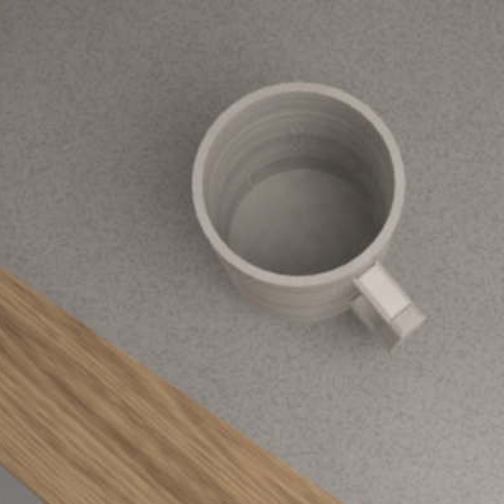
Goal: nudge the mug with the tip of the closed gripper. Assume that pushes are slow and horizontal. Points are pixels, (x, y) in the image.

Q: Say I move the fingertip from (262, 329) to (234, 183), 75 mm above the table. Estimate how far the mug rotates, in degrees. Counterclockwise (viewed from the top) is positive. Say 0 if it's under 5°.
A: -43

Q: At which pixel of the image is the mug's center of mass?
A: (311, 231)

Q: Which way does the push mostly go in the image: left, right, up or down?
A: up
